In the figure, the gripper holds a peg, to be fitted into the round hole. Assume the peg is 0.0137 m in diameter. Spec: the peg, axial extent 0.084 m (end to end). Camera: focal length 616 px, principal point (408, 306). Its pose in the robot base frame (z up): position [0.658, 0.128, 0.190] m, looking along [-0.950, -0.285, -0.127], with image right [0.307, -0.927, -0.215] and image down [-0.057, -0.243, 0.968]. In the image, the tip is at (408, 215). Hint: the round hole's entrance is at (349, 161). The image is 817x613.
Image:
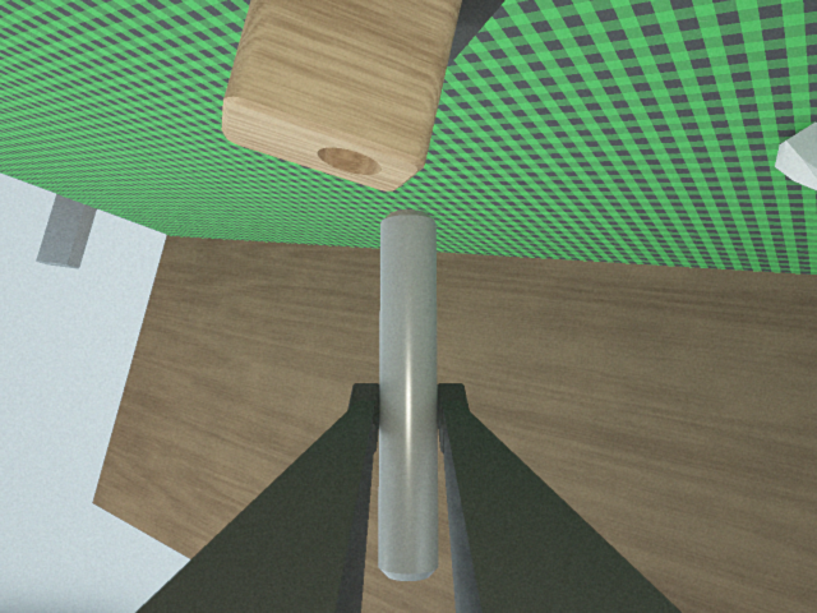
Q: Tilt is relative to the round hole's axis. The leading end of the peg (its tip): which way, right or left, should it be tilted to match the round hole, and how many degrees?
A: Right, 12°
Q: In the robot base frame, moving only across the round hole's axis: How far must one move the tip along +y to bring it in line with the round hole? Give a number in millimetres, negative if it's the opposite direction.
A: 16.8
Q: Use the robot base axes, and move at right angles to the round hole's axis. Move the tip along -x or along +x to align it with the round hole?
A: -x
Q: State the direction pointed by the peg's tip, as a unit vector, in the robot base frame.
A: [-0.09, 0.20, -0.98]
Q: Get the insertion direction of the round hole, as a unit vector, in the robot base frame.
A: [0.00, 0.00, -1.00]
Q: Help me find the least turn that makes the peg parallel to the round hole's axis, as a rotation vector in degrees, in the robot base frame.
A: [-11, -5, 0]
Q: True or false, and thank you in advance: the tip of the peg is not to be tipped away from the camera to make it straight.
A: True
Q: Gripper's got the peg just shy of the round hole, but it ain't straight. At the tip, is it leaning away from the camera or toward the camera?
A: Away
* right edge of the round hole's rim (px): (381, 169)
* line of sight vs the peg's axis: 73°
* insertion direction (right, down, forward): [0.22, -0.97, 0.13]
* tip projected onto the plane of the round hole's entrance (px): (416, 178)
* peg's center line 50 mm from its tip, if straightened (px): (363, 415)
